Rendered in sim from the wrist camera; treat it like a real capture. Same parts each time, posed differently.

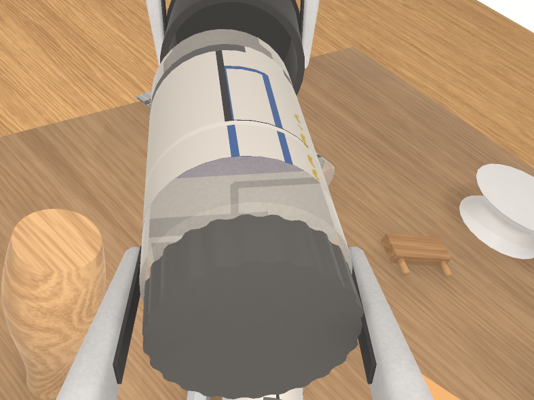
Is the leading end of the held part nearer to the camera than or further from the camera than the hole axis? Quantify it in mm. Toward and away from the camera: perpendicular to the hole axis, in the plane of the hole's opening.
1 mm nearer
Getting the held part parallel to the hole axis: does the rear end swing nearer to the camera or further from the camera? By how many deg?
1° nearer
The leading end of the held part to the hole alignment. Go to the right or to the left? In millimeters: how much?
3 mm right
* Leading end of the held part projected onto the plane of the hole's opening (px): (223, 66)
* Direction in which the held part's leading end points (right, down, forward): [-0.09, -0.68, 0.73]
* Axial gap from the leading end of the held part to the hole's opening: 23 mm

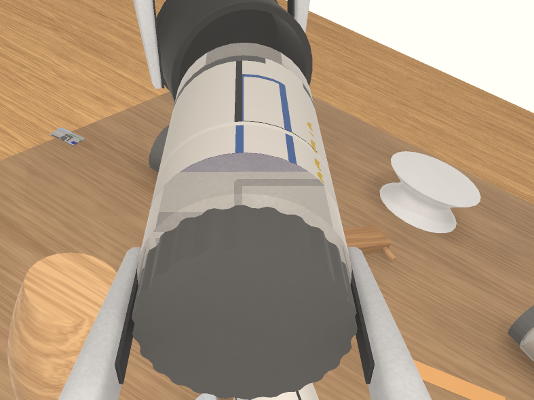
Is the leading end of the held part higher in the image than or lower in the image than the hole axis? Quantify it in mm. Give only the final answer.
3 mm lower
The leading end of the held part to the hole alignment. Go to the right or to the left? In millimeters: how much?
5 mm right
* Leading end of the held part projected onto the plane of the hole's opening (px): (230, 88)
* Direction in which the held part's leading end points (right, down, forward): [0.00, -0.63, 0.78]
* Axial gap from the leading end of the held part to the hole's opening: 17 mm

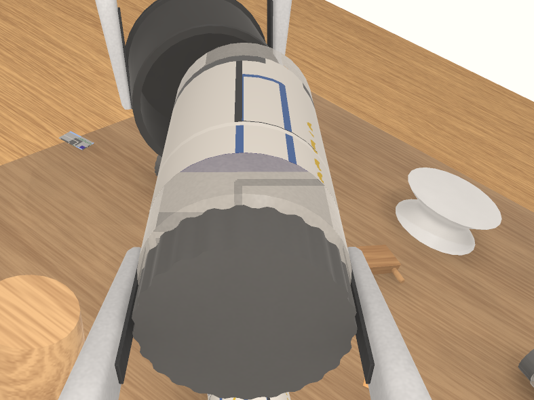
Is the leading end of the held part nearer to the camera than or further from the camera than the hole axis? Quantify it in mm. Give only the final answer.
4 mm further
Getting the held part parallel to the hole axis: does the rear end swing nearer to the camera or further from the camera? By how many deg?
5° further
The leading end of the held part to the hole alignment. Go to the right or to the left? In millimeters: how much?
9 mm left
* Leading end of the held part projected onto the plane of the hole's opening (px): (241, 103)
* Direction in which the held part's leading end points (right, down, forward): [0.00, -0.63, 0.78]
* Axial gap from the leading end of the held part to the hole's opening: 4 mm
